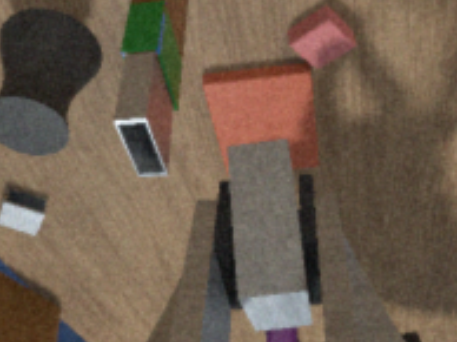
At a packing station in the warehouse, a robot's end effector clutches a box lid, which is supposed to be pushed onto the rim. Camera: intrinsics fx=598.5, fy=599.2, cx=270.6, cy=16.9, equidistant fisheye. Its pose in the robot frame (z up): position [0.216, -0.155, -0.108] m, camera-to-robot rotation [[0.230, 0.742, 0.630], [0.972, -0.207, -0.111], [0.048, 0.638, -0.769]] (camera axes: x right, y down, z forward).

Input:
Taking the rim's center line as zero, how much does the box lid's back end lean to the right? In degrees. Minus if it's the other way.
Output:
4

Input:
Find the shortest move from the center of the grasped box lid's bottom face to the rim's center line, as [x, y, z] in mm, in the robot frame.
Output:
[3.4, -27.2, 0.0]

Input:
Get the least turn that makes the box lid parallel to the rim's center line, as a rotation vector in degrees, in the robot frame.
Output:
[1, -8, 0]

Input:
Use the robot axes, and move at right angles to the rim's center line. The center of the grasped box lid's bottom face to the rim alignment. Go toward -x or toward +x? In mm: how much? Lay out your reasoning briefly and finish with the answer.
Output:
Move to the right ≈ -24.4 mm, along [0.34, 0.94, 0.00]
Move away from the viewer ≈ 12.5 mm, along [0.94, -0.34, 0.00]
x: -24.4 × 0.34 + 12.5 × 0.94 = 3.5 mm
Answer: +x, 3.5 mm

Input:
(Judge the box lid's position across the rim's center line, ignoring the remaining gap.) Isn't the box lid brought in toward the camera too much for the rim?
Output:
Yes

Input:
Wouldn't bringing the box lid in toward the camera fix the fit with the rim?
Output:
No

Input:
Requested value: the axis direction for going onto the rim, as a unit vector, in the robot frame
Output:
[0.00, 0.00, -1.00]

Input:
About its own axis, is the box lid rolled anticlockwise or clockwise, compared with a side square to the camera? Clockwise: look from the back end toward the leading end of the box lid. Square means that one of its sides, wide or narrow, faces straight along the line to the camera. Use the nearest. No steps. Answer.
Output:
Anticlockwise

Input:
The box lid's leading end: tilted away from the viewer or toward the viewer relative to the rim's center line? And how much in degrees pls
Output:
Toward, 7°

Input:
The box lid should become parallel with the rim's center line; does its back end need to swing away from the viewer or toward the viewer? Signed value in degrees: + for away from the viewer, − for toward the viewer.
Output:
-7

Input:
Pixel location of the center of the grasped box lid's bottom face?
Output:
(264, 172)

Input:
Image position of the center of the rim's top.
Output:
(142, 149)

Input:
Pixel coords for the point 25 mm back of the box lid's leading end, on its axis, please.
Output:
(277, 302)

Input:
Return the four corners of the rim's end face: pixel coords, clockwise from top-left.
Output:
(113, 121), (145, 118), (168, 175), (138, 177)

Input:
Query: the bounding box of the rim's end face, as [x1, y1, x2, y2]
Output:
[113, 118, 168, 177]

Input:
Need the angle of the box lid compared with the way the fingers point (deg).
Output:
20°

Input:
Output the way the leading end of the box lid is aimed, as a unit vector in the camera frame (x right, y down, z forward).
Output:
[-0.09, -0.73, 0.67]

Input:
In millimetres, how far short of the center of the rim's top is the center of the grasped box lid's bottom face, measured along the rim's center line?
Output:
13.6 mm

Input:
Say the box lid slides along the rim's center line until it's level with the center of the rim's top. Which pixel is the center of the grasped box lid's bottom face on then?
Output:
(261, 117)

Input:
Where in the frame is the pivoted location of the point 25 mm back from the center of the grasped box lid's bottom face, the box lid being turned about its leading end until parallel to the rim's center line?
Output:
(270, 296)
